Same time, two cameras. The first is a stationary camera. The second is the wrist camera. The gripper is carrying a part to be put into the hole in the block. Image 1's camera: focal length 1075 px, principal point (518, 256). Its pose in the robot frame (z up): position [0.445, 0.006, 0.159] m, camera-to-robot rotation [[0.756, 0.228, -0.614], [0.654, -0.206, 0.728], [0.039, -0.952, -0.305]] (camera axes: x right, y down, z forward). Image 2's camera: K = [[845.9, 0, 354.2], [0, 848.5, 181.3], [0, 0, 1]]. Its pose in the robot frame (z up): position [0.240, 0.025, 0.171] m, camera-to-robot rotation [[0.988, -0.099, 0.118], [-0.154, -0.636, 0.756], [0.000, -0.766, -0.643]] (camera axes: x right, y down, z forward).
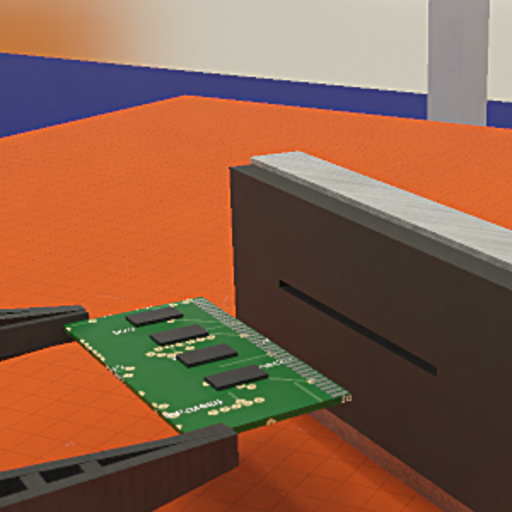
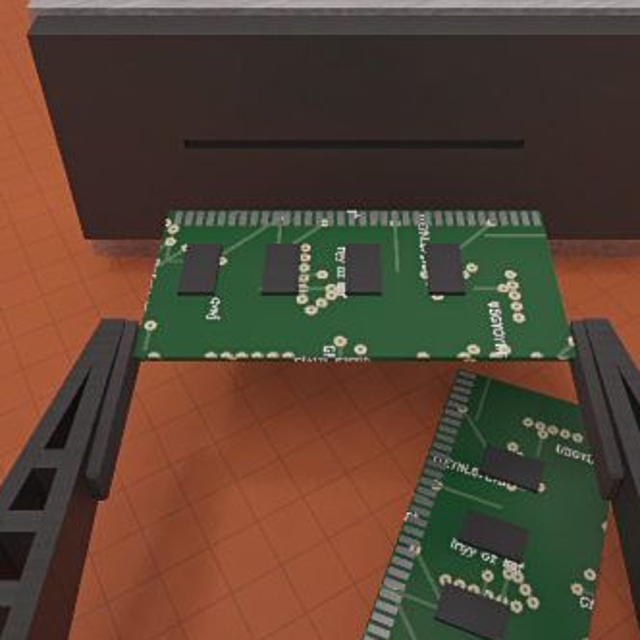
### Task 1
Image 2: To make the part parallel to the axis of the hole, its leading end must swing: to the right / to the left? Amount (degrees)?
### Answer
0.0°
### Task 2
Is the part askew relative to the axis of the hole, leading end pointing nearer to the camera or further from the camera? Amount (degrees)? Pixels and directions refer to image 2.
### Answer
0.0°
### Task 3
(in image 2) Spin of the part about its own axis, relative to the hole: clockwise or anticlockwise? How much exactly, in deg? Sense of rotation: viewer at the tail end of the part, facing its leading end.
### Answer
0.0°
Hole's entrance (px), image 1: (350, 323)
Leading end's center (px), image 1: (269, 343)
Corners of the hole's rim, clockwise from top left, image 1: (279, 279), (435, 366), (435, 376), (280, 288)
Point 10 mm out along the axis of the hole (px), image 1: (313, 332)
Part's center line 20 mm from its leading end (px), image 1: (185, 363)
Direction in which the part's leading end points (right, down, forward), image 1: [0.76, -0.17, 0.62]
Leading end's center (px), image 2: (354, 213)
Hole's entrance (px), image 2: (354, 144)
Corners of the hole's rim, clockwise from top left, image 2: (186, 139), (521, 139), (519, 149), (188, 149)
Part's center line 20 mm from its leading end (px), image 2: (354, 293)
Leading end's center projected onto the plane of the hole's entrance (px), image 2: (354, 144)
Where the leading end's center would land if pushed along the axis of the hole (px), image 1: (350, 323)
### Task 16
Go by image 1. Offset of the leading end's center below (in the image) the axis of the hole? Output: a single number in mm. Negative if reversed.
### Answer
0
